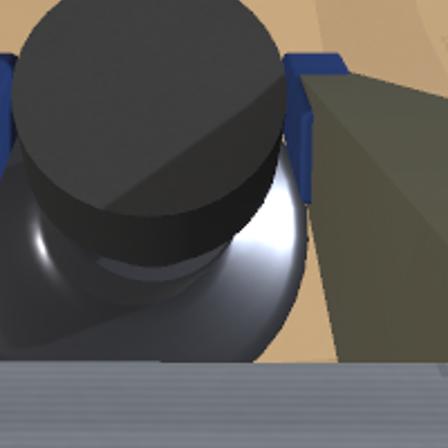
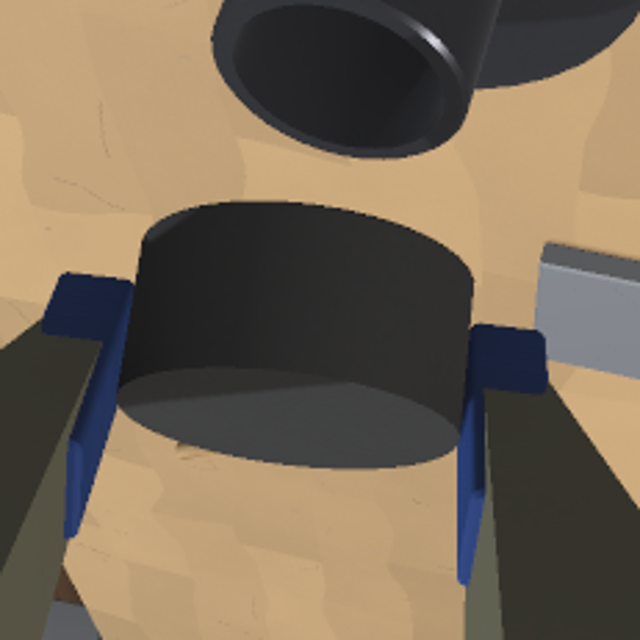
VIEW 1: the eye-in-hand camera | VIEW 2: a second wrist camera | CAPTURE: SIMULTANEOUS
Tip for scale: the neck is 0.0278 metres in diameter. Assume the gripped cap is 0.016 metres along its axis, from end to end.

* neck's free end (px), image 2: [337, 80]
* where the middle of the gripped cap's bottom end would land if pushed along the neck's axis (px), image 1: [127, 185]

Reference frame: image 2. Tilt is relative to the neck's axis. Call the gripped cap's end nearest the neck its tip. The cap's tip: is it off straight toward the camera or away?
Toward, by 9°.

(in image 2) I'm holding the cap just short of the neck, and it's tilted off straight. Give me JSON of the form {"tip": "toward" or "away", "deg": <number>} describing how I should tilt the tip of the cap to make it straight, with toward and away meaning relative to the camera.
{"tip": "away", "deg": 9}
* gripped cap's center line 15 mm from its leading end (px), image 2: [289, 414]

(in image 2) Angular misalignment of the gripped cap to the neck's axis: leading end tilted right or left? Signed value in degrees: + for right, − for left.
-11
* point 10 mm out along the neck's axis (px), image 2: [311, 156]
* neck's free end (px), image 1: [150, 188]
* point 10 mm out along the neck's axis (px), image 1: [161, 172]

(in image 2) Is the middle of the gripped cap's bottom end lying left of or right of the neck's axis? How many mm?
right, 3.4 mm

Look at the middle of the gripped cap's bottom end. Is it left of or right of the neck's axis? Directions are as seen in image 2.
right
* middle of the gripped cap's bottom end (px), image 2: [308, 267]
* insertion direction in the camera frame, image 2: [0.25, -0.83, 0.49]
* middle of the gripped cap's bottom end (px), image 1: [150, 145]
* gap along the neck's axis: 22.4 mm
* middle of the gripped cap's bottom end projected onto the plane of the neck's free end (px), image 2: [368, 90]
